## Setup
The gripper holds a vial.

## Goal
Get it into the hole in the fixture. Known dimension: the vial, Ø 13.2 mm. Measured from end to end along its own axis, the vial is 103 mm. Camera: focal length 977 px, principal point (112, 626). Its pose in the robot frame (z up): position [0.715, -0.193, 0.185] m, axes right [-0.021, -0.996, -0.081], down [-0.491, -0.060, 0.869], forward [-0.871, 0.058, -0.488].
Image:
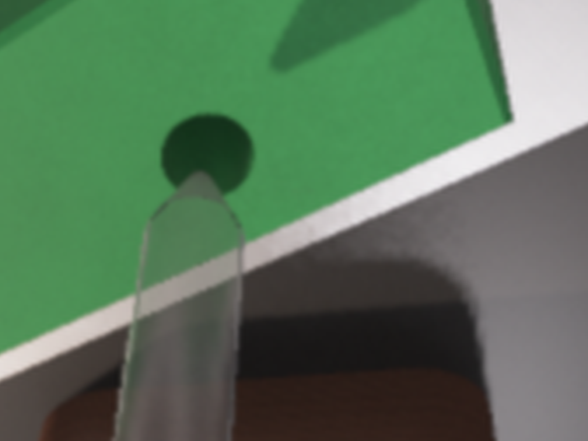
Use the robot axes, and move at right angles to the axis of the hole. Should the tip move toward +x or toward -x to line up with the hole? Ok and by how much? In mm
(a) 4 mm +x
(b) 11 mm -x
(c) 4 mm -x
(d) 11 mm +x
c

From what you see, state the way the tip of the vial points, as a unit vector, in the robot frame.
[0.00, -0.03, -1.00]

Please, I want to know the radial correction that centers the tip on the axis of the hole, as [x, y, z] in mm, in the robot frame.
[-3.9, -0.9, 0.0]

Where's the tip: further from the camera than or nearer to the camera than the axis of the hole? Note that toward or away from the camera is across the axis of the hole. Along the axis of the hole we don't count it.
Nearer

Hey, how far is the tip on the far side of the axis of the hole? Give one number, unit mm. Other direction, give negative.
-4

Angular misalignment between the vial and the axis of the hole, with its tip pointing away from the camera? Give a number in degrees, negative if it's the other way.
0.2

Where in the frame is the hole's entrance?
(207, 157)

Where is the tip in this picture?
(200, 183)

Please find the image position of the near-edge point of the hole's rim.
(210, 112)

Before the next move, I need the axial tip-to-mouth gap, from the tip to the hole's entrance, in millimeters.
11 mm

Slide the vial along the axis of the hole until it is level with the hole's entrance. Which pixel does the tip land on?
(203, 132)

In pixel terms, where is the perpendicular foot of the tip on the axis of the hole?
(204, 207)

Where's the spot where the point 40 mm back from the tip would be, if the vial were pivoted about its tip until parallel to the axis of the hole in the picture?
(187, 405)
